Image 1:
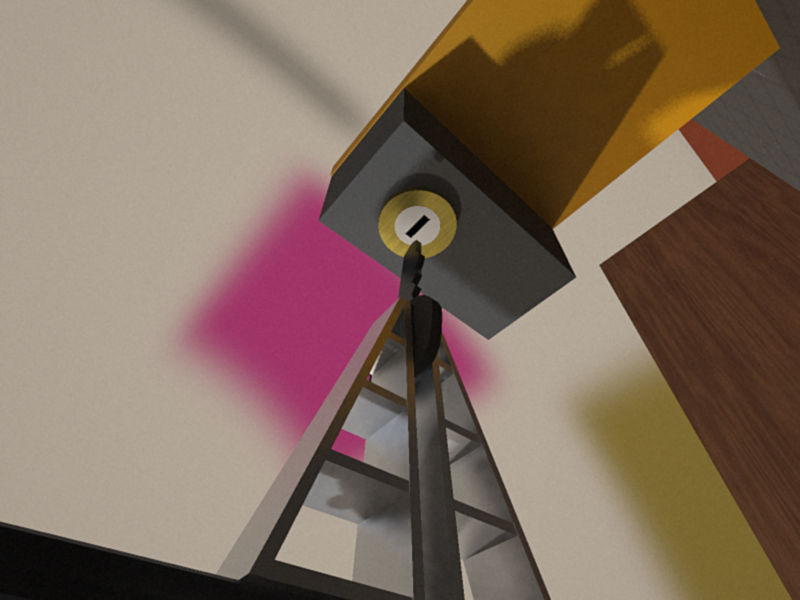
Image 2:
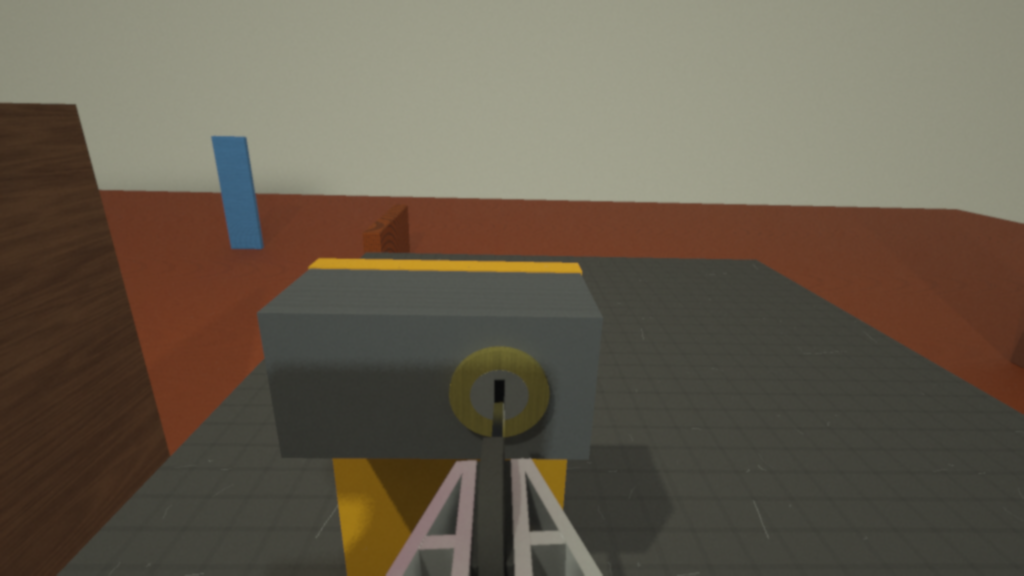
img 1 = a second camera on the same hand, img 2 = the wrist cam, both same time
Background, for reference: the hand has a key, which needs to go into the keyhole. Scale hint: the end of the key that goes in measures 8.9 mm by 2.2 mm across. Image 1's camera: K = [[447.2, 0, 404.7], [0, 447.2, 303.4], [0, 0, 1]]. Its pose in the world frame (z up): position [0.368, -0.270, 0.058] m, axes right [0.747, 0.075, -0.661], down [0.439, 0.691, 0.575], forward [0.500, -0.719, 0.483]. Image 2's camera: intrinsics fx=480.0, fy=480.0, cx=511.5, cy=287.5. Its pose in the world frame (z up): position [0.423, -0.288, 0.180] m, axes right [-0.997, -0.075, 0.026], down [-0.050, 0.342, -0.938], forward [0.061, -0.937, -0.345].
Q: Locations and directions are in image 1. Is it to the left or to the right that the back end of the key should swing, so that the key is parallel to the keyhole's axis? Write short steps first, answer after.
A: Tip at (416, 243)
20 mm back along its center line: (410, 290)
If it were straight, that would be at (417, 282)
The difference has a component of 7.1 px to the left
At about 3.58 px/mm, that's 7.1 / 3.58 = 2.0 mm
Its back end leans asin(2.0 / 20) = 6° that way, so its tip points to the right
So: Right
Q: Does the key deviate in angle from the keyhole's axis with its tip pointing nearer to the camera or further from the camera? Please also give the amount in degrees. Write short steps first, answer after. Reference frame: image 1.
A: Tip at (416, 243)
20 mm back along its center line: (410, 290)
If it were straight, that would be at (417, 282)
The difference has a component of 7.6 px further from the camera
At about 2.83 px/mm, that's 7.6 / 2.83 = 2.7 mm
Its back end leans asin(2.7 / 20) = 8° that way, so its tip points nearer to the camera
So: Nearer, 8 degrees
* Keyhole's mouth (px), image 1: (417, 226)
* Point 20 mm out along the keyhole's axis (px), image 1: (418, 261)
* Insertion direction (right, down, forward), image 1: [0.00, -0.64, 0.77]
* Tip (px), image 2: (499, 415)
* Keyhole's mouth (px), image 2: (499, 395)
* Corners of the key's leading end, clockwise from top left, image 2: (494, 410), (504, 409), (504, 420), (495, 420)
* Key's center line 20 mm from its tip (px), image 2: (497, 461)
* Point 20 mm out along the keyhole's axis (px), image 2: (499, 447)
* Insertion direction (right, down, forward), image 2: [-0.03, -0.35, 0.94]
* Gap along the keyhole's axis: 9.5 mm
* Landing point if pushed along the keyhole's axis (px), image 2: (499, 393)
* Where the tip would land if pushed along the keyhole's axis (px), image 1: (415, 228)
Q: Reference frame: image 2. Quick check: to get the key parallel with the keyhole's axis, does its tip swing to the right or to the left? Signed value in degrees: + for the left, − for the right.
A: 1
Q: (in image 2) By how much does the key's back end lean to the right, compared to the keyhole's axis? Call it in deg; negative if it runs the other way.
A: -1
